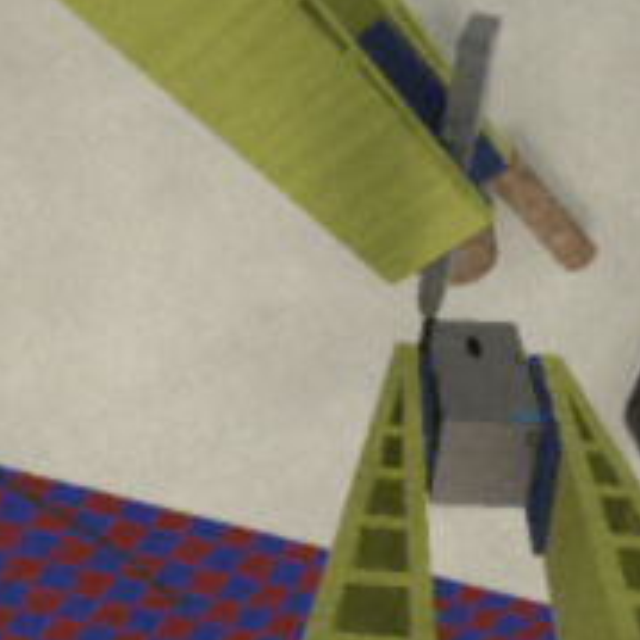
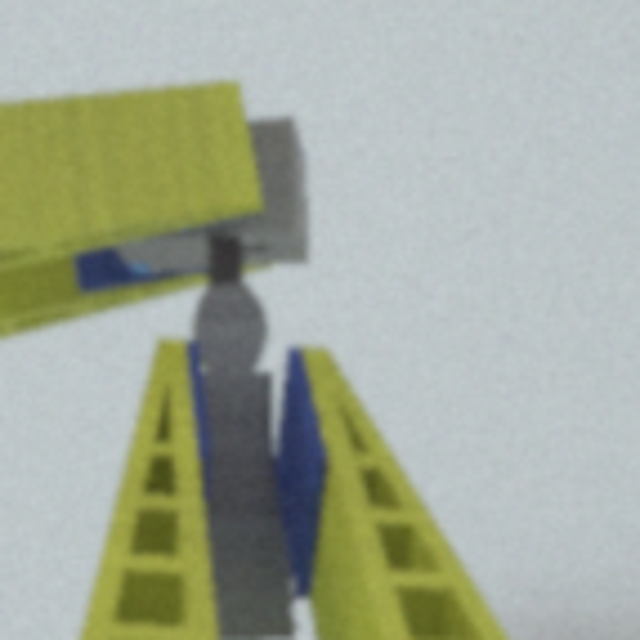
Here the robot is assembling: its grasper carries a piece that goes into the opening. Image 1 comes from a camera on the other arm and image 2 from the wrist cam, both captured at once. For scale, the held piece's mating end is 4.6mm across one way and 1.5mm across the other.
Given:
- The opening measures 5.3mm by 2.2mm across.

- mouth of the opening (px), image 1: (473, 346)
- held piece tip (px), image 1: (424, 346)
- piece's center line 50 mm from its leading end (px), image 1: (480, 33)
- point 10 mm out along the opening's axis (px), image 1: (482, 292)
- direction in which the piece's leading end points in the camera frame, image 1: [-0.13, 0.88, 0.46]
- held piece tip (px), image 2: (224, 236)
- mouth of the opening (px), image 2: (249, 248)
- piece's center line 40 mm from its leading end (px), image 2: (240, 548)
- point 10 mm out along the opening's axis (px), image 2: (250, 319)
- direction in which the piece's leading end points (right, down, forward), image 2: [-0.02, -0.94, 0.35]
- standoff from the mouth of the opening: 1.0 mm
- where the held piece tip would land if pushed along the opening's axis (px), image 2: (224, 229)
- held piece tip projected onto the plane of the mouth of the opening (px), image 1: (423, 352)
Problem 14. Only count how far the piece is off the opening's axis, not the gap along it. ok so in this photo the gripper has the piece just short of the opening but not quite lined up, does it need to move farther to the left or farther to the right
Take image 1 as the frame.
farther to the right
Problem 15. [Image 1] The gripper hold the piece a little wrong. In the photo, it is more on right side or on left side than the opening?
Left side
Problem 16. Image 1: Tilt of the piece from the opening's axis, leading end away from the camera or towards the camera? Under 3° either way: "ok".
ok
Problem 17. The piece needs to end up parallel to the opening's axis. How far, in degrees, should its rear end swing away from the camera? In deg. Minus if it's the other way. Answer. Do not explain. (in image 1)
-2
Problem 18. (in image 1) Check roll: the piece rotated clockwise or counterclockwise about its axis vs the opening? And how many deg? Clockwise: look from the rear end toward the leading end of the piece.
Can't tell exactly from this view: probably between 33° clockwise and 2° clockwise. I'd look again from closer, or from another side.
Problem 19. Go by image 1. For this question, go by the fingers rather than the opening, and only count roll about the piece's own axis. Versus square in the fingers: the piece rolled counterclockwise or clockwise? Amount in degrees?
Can't tell exactly from this view: somewhere between 26° clockwise and 5° counterclockwise. I'd look again from closer, or from another side.
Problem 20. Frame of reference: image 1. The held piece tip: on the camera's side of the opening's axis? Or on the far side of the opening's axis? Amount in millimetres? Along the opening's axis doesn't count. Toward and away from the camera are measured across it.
camera's side, 3.5 mm
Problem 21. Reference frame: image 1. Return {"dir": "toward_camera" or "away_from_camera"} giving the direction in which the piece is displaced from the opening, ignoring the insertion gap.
{"dir": "toward_camera"}
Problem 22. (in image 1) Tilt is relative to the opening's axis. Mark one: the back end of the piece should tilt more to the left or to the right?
left
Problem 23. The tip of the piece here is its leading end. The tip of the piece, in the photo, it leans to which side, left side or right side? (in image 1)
left
